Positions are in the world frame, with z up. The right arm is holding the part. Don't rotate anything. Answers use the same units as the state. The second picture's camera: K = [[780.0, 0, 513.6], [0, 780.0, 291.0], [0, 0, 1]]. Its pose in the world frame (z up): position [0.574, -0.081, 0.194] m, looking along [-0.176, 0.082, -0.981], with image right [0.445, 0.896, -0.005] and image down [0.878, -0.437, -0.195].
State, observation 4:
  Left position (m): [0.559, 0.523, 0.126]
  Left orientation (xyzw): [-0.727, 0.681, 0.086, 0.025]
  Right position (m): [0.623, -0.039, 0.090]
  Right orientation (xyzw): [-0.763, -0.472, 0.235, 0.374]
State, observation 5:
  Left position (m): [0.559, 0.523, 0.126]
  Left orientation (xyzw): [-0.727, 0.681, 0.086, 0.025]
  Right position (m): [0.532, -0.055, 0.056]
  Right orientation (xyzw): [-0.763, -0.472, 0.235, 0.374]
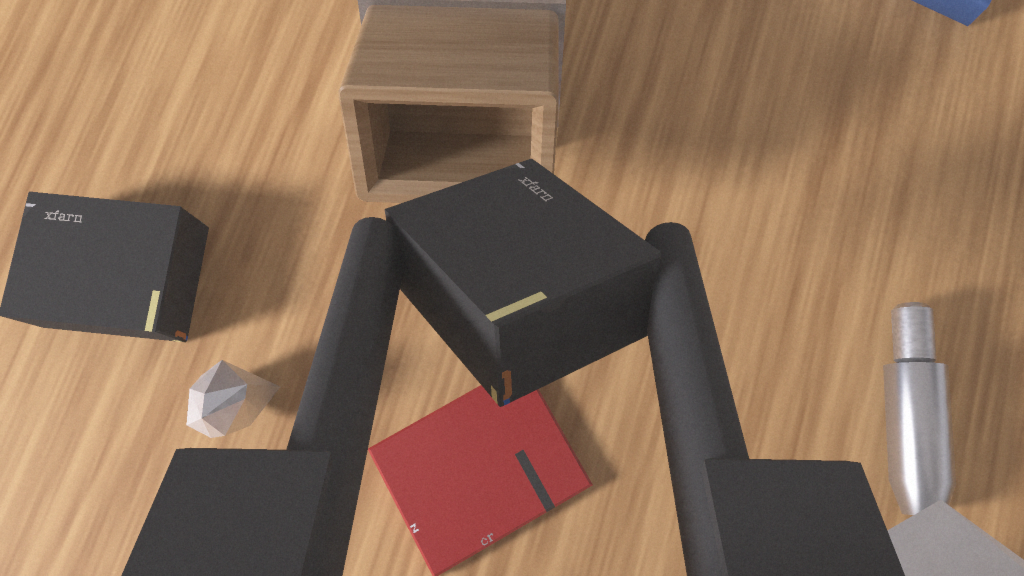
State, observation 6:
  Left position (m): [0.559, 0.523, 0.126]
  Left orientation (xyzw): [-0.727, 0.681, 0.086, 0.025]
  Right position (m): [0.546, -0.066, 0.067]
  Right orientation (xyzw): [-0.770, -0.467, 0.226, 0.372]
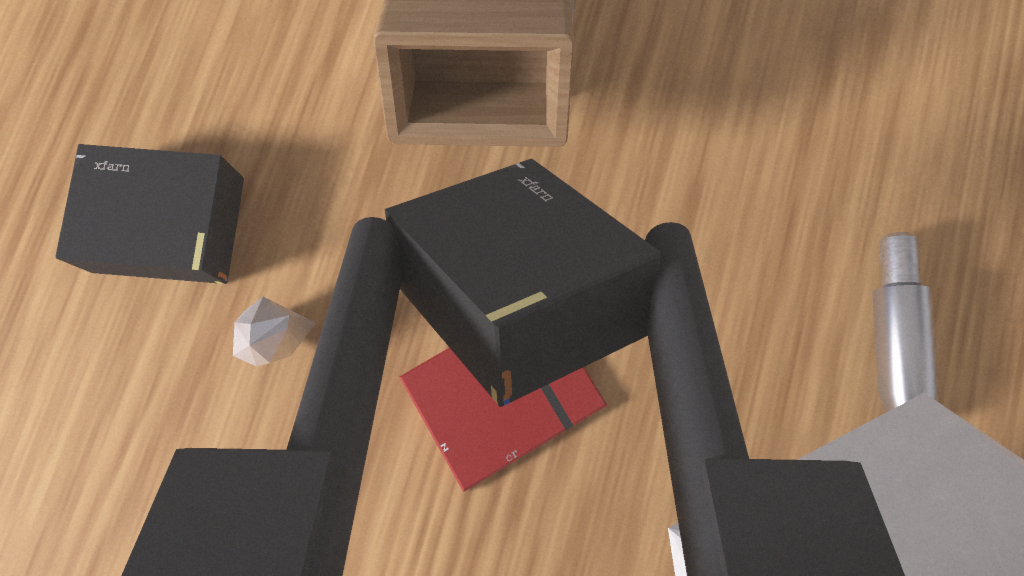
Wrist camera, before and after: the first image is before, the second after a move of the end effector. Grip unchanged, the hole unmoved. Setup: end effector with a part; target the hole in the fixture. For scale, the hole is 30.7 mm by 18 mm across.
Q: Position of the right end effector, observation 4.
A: [0.623, -0.039, 0.090]

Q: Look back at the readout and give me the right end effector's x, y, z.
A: [0.546, -0.066, 0.067]

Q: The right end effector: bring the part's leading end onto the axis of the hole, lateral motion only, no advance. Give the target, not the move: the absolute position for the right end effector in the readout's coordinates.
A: [0.546, -0.066, 0.067]

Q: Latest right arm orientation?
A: [-0.770, -0.467, 0.226, 0.372]

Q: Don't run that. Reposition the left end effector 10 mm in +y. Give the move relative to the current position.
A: [0.000, 0.010, 0.000]
